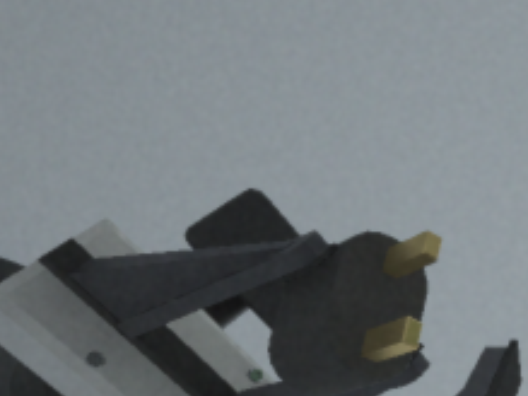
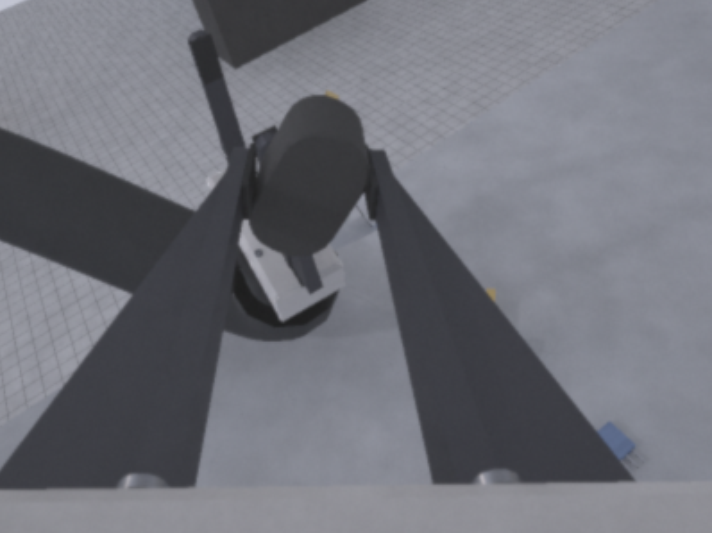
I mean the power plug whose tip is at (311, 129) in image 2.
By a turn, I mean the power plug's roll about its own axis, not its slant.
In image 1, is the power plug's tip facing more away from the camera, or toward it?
Toward
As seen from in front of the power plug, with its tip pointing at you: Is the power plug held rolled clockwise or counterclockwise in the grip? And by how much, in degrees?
Counterclockwise, 27 degrees
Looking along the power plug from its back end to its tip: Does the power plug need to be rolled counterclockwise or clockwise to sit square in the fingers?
Counterclockwise
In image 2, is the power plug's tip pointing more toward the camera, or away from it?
Away
